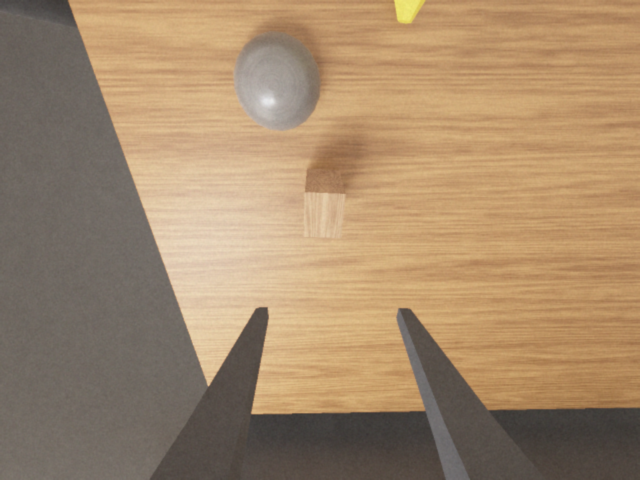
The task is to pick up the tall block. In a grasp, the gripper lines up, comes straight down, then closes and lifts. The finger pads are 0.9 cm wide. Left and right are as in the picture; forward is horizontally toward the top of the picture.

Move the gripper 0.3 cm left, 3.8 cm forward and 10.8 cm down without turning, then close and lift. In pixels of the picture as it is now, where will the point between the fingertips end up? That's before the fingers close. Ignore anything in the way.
[322, 182]

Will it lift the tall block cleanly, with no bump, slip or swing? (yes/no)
yes

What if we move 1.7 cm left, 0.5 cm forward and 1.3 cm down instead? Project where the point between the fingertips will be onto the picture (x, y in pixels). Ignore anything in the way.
[302, 289]

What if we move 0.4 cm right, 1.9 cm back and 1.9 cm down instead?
[336, 312]

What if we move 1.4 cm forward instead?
[333, 293]
